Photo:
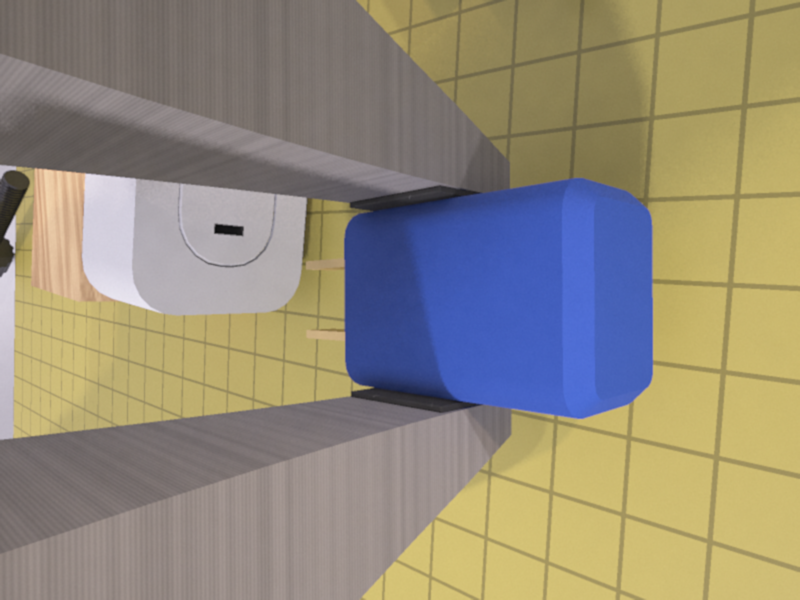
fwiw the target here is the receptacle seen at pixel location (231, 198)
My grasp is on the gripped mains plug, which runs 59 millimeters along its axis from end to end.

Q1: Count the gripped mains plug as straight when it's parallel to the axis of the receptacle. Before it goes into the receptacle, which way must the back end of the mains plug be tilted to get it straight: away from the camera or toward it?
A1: The back end must be tilted 5° away from the camera.

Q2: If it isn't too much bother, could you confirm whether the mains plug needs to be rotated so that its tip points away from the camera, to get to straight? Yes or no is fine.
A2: No

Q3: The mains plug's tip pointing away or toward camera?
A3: away

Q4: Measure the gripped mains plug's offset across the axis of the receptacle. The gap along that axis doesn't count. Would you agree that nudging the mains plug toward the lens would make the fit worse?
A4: No

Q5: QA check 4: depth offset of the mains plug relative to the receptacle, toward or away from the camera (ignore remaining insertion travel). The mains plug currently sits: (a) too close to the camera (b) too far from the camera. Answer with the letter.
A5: b

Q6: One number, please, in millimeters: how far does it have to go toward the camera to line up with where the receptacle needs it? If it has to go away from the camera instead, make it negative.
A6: +7 mm

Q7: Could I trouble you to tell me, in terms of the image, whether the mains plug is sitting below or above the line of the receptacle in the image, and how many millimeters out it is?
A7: Below, 18 mm

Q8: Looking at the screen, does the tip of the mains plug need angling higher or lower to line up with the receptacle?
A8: Higher
